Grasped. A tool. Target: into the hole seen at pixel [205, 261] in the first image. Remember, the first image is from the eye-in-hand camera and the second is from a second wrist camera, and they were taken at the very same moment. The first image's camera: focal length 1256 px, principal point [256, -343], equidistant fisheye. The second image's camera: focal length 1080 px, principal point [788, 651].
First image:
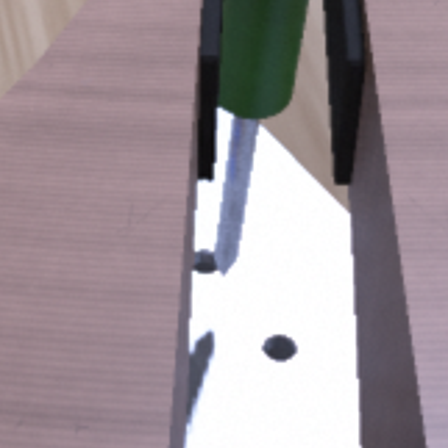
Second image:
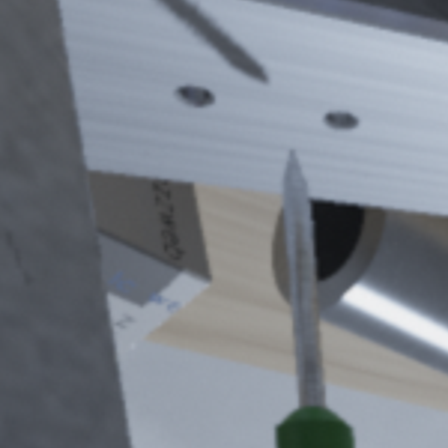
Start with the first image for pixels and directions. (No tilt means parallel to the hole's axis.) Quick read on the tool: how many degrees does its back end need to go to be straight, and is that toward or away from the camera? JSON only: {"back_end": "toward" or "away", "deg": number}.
{"back_end": "away", "deg": 2}

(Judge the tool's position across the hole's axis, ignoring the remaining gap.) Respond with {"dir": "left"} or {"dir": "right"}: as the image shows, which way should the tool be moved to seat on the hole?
{"dir": "left"}

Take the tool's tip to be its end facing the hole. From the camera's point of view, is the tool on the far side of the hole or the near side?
The near side

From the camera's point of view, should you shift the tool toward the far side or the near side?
The far side

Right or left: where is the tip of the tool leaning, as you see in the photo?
left
